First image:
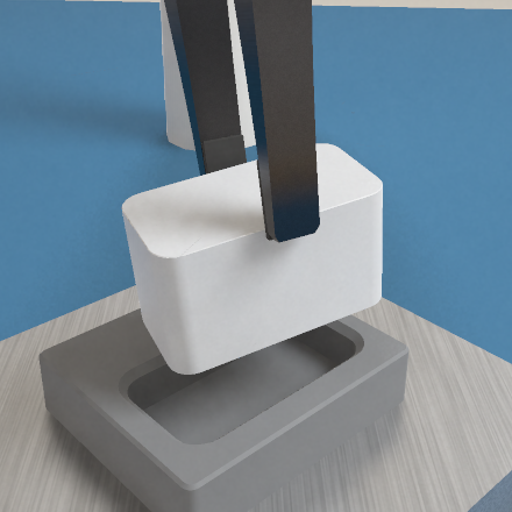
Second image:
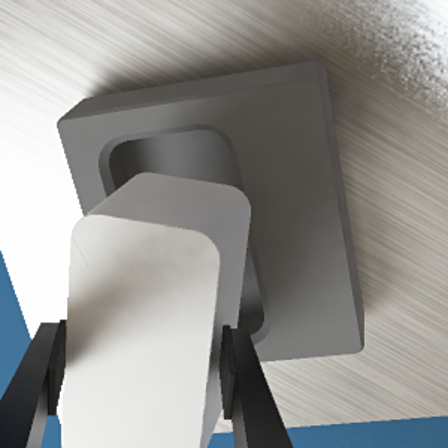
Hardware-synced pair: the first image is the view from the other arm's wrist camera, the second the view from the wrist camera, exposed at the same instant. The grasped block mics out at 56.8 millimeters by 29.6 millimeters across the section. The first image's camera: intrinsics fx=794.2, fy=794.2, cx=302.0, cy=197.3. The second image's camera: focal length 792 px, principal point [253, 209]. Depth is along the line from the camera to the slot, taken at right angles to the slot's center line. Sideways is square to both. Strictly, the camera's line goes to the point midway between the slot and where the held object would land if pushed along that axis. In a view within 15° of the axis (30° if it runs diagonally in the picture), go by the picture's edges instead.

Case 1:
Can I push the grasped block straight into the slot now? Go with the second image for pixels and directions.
No. Tilt the grasped block's back end 5.1° to the right and 5.1° away from the viewer, pivoting on its leading end. Turn it 16.7° anticlockwise, as seen from its back end. Move the grasped block 2.8 mm to the left and 4.5 mm toward the viewer. Then push it straight in.
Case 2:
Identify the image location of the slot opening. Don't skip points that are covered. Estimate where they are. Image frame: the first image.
[247, 361]
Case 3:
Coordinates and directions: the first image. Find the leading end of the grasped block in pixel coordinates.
[263, 304]
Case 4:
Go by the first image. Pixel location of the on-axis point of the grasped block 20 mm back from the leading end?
[257, 238]
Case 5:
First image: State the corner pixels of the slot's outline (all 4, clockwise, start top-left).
[116, 382], [287, 296], [366, 342], [193, 446]
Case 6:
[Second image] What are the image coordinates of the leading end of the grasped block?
[178, 293]
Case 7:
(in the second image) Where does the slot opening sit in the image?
[187, 246]
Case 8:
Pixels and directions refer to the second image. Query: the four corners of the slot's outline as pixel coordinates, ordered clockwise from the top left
[100, 146], [222, 128], [267, 338], [156, 348]
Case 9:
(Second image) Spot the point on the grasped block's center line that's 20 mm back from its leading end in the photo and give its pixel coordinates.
[154, 329]
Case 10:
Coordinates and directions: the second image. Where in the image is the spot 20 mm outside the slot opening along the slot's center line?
[169, 284]
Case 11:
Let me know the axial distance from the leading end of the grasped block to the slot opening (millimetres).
14.7
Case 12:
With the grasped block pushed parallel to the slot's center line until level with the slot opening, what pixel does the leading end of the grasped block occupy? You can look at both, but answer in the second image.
[191, 264]
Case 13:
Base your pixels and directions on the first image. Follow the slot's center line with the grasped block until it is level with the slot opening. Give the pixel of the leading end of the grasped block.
[262, 353]
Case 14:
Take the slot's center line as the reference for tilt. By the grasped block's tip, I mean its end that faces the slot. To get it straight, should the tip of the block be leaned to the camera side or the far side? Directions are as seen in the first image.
Lean it 5.7° to the camera side.
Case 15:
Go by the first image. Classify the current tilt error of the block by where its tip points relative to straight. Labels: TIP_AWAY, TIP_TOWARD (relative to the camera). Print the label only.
TIP_AWAY
